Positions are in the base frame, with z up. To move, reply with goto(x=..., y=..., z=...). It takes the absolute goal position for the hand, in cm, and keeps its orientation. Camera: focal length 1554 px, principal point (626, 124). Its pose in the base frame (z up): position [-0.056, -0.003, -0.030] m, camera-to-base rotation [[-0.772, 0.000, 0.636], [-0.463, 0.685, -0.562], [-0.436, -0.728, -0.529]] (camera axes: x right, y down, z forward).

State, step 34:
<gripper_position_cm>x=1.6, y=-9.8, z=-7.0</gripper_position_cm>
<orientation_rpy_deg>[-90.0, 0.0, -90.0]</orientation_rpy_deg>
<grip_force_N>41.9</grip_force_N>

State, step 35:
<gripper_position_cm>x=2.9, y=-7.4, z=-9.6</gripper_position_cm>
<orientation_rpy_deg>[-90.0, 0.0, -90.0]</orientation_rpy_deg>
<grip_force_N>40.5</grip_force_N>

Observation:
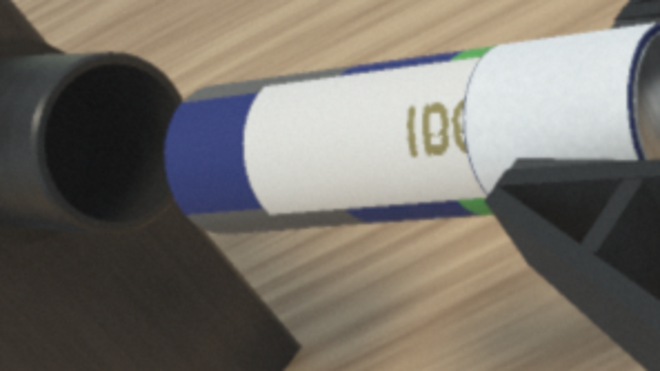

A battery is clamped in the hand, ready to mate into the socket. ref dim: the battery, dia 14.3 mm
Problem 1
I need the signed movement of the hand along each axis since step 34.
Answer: x=1.3, y=2.4, z=-2.6
